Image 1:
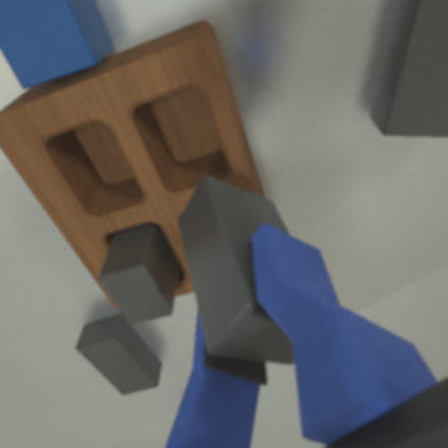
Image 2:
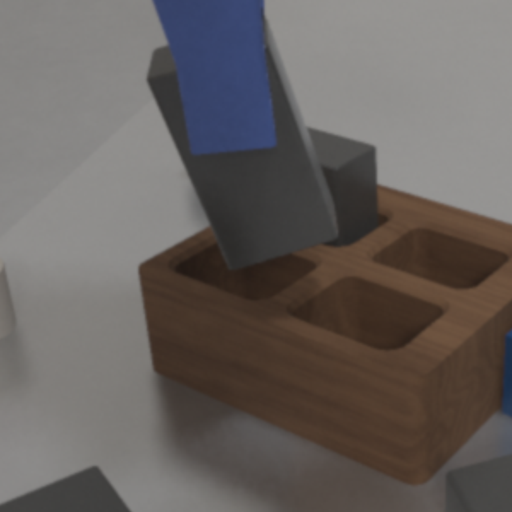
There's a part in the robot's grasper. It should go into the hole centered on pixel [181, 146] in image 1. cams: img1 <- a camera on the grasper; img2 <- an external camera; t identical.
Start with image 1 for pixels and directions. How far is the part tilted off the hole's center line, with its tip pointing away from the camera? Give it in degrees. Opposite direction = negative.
-4.3
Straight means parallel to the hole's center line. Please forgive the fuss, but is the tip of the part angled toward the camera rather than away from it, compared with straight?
Yes
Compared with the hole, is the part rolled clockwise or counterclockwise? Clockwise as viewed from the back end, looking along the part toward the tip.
counterclockwise
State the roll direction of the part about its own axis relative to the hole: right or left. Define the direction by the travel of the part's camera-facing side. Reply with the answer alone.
left
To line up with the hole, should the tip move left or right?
left
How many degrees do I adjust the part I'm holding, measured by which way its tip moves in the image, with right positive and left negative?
14.5°
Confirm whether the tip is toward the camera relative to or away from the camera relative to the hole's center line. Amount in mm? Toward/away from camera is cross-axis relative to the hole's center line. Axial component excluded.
away, 14.2 mm
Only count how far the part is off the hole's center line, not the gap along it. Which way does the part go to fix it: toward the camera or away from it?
Toward the camera, 14.2 mm.
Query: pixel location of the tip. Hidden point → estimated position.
x=225, y=211
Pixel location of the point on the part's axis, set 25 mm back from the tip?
x=240, y=251
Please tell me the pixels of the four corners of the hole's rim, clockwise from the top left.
x=126, y=111, x=199, y=84, x=232, y=178, x=167, y=197
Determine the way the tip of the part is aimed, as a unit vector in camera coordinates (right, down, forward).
[-0.22, -0.71, 0.67]
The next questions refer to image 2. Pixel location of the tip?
x=283, y=236
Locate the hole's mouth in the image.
x=368, y=306
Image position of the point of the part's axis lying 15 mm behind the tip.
x=267, y=196
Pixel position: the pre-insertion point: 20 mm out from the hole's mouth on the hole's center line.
x=366, y=253
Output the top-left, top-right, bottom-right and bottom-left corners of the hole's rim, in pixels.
x=285, y=310, x=347, y=268, x=450, y=303, x=392, y=350
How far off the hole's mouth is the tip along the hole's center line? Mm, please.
25.4 mm
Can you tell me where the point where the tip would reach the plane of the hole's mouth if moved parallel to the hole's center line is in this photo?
x=288, y=304
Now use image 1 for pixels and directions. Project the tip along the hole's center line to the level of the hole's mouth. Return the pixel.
x=226, y=182
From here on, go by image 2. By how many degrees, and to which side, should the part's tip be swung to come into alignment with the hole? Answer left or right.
15.0 degrees, left
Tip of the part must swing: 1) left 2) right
1
